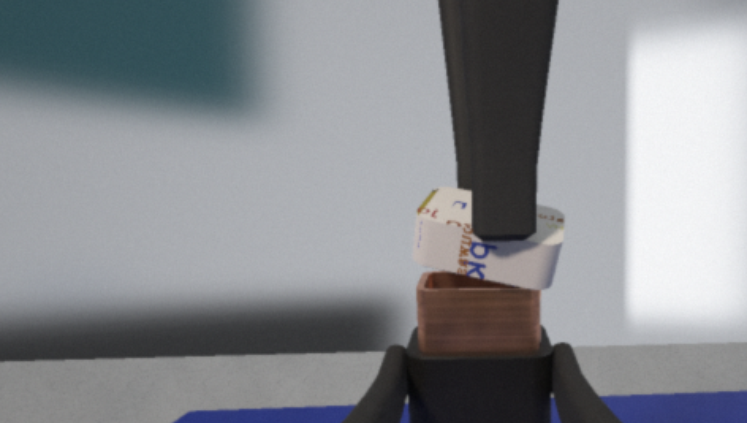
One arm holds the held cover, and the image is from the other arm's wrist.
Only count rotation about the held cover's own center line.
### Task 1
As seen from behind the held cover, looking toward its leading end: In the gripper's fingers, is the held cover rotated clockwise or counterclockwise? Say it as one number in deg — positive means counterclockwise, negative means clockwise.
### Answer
-15

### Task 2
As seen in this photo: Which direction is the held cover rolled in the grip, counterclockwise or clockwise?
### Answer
Clockwise
